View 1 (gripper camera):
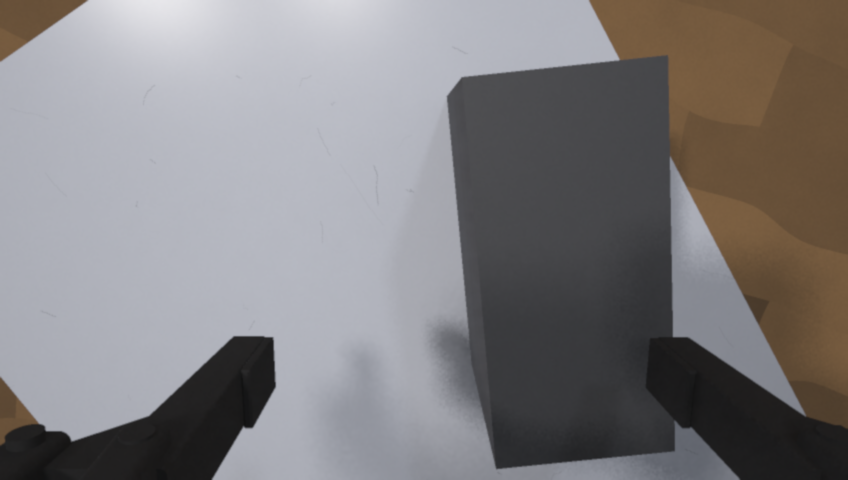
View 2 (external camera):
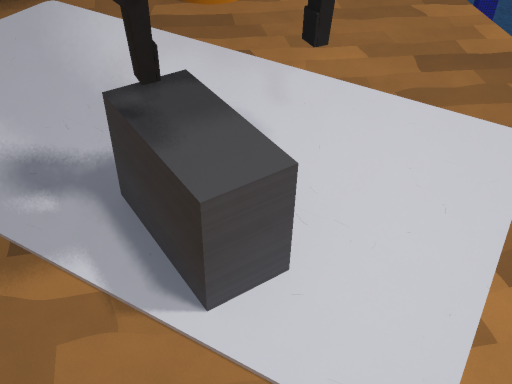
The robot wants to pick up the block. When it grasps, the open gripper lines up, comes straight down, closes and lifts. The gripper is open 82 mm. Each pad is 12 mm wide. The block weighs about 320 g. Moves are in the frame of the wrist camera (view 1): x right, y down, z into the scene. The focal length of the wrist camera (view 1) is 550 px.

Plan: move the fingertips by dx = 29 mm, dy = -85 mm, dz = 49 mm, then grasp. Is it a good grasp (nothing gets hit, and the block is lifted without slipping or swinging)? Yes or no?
No
